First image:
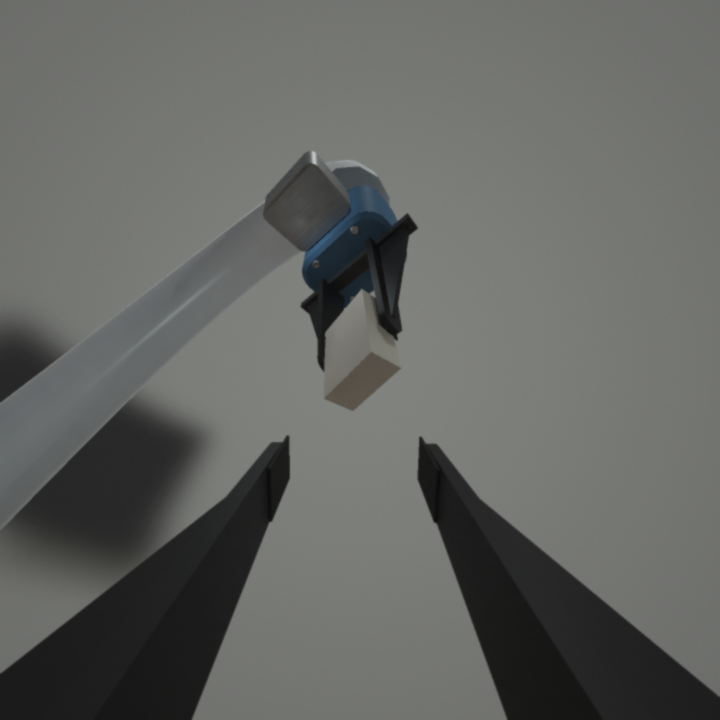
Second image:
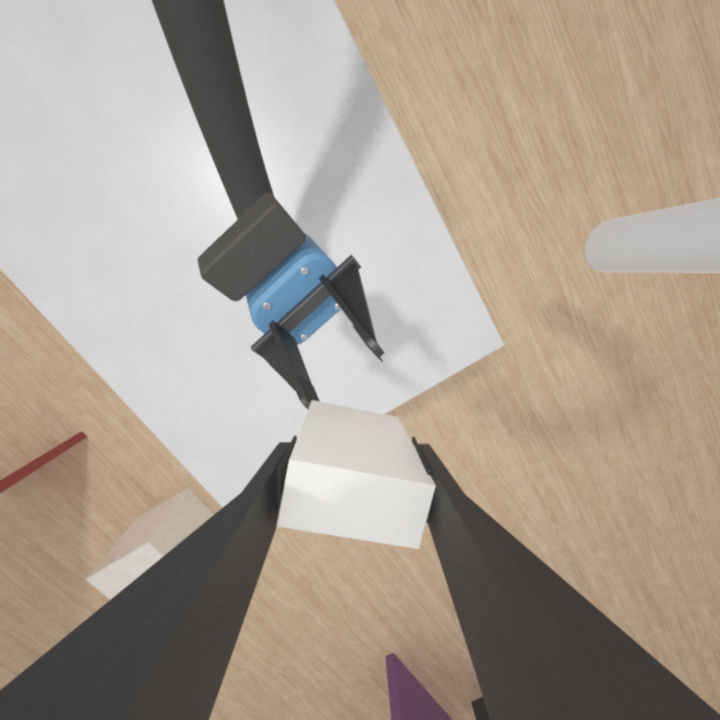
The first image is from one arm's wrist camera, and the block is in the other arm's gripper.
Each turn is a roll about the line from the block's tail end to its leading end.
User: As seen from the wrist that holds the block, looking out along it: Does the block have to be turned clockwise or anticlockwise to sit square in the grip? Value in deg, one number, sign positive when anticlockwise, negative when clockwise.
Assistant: 11
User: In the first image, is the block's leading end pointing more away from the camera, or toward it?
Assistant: toward
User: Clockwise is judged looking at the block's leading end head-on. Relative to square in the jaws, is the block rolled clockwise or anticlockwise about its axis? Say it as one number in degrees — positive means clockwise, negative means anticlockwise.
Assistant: -11
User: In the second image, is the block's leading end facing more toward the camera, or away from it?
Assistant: away
